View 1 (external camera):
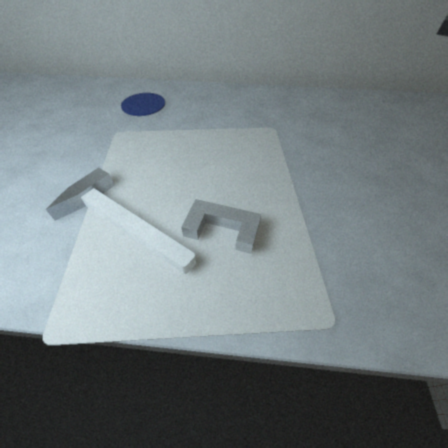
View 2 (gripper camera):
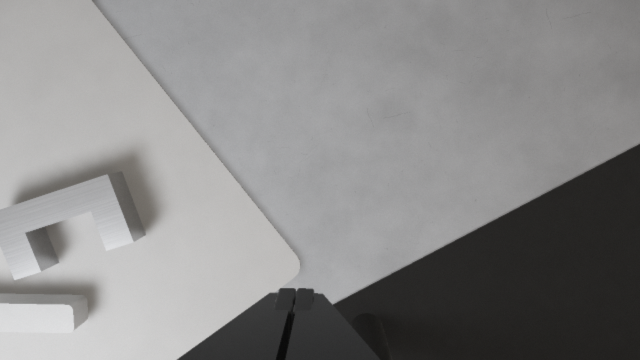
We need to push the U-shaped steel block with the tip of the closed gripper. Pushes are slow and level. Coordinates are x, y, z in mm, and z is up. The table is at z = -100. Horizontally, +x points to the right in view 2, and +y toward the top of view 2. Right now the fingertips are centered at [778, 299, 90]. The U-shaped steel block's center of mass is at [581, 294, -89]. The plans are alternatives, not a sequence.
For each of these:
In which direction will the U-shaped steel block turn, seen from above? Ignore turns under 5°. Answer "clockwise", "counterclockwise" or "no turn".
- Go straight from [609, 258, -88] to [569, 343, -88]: counterclockwise
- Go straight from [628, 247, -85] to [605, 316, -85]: counterclockwise
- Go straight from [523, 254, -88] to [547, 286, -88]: clockwise
